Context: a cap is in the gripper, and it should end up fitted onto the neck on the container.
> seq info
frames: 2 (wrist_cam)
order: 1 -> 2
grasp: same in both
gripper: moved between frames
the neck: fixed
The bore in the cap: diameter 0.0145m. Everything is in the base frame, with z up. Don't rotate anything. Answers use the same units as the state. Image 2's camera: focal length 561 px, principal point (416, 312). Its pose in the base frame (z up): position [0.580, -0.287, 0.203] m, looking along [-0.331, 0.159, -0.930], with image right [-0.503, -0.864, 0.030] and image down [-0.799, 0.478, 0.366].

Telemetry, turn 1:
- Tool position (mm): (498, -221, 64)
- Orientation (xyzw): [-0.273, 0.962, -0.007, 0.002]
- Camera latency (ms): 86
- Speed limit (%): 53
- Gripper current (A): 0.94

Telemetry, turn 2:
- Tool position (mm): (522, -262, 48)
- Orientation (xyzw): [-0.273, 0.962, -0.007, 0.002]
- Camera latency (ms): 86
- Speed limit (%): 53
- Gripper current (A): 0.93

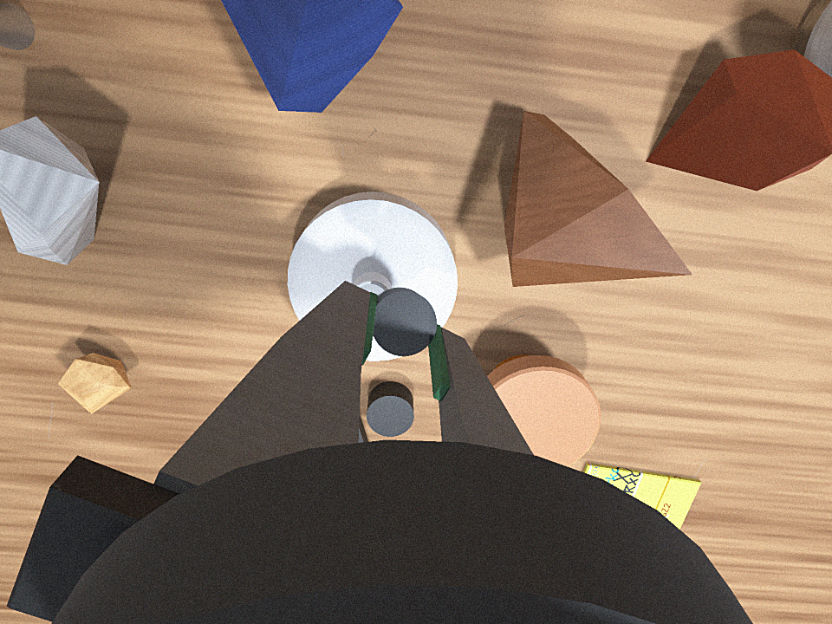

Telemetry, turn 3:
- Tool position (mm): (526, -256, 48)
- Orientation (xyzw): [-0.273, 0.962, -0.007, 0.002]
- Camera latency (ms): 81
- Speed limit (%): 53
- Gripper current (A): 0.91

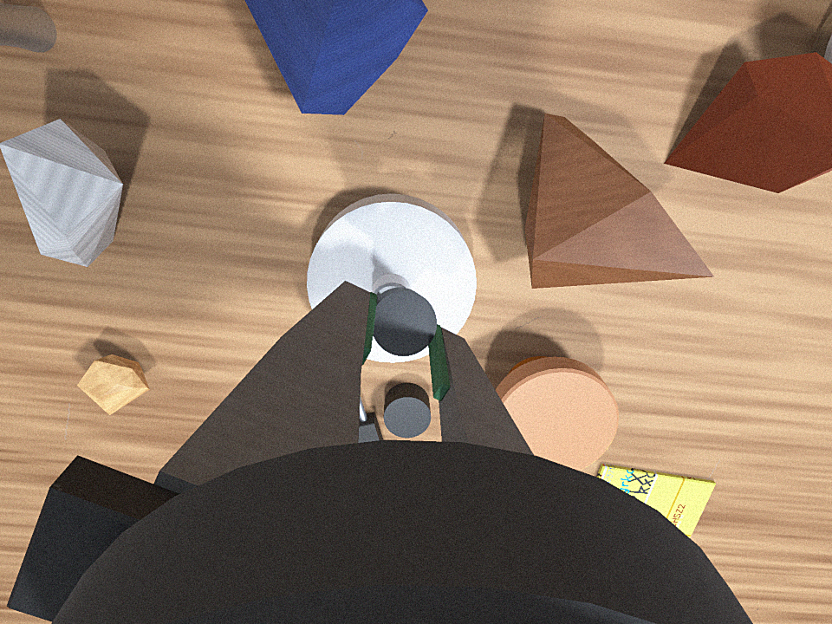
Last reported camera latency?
81 ms
